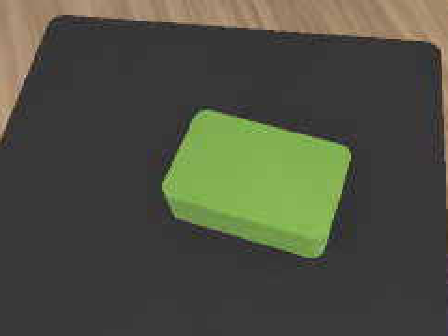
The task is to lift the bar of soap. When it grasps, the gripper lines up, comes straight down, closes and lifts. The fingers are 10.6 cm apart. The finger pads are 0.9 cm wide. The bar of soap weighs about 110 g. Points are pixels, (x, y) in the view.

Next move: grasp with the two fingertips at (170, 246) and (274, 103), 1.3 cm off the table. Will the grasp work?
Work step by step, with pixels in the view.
Way in: clear.
The fingers overlap it by 1.3 cm from their tips.
Width at the pads: 5.9 cm
Once gripped, the pads press on it about 10° from head-on.
Weight: about 110 g
Center of mass: (258, 182), 2.0 cm horizontally from the middle of where it's gripped
The pads can hold that.
Answer: Yes.
